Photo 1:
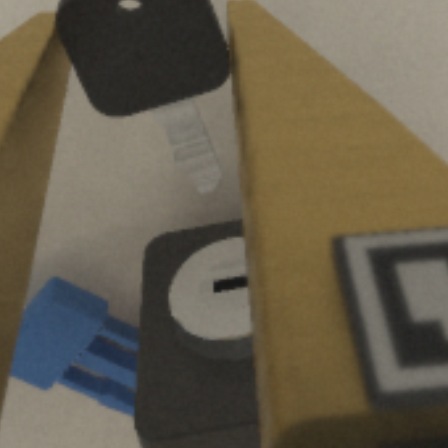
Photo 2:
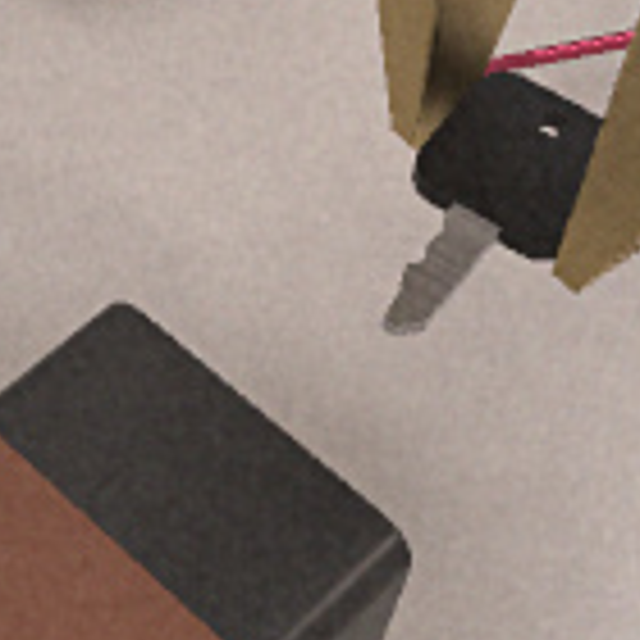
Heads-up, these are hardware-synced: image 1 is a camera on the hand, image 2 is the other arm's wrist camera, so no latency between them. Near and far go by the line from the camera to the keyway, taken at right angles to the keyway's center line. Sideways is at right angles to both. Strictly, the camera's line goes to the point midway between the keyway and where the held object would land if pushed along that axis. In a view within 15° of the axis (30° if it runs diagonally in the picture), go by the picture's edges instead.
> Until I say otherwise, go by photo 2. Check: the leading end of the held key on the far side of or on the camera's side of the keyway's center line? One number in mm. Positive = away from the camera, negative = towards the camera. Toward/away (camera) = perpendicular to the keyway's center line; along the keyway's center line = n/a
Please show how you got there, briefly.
Photo 2: tip at [389, 327], keyway at [246, 468]
Photo 1: tip at [207, 187], keyway at [232, 283]
Let g be the gap along the axis, d the offset away from photo 2's camera, and s the offset downward in photo 2
s ≈ -1.5 mm
In photo 2 it looks 25.6 mm out along the axis: 0.91 g - 0.42 d = 25.6
In photo 1 it looks 16.2 mm out along the axis: 0.71 g + 0.69 d + 0.13 s = 16.2
Solving: g = 26.5 mm, d = -3.5 mm
Answer: -3.5
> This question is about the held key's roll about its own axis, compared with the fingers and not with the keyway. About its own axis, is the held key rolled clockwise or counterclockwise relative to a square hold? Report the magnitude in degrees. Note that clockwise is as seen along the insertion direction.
1° counterclockwise
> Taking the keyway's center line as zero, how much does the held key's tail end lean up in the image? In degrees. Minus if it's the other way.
+8
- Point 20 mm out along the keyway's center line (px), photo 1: [214, 201]
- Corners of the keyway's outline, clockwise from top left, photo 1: [213, 281], [251, 274], [252, 286], [214, 293]
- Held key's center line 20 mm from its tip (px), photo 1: [170, 100]
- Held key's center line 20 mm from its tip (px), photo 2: [472, 224]
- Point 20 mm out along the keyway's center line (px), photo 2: [353, 374]
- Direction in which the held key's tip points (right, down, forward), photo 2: [-0.63, 0.67, -0.40]
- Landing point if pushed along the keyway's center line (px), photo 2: [247, 452]
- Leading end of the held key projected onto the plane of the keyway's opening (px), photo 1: [232, 299]
